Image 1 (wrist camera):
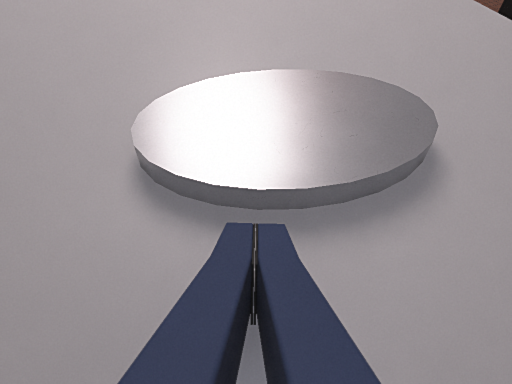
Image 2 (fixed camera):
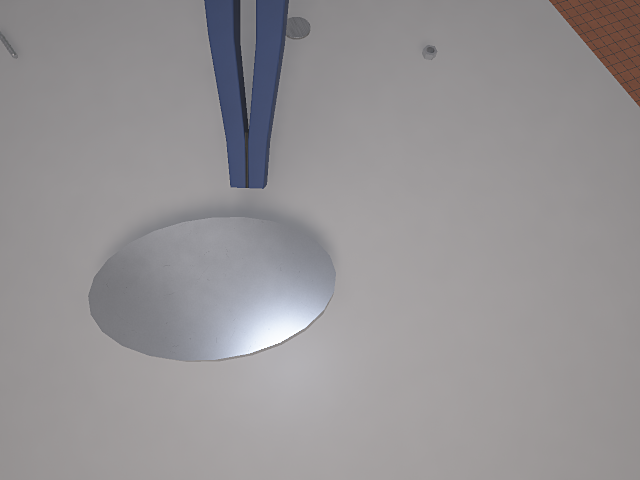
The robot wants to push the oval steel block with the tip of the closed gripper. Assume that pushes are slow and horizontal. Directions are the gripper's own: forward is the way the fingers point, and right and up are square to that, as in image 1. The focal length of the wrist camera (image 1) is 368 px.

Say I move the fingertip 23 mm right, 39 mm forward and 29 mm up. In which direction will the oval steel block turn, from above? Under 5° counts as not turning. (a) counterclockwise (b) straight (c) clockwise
a

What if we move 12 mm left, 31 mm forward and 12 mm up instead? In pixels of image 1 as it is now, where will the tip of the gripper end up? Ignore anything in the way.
[228, 192]

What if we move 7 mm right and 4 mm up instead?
[274, 236]
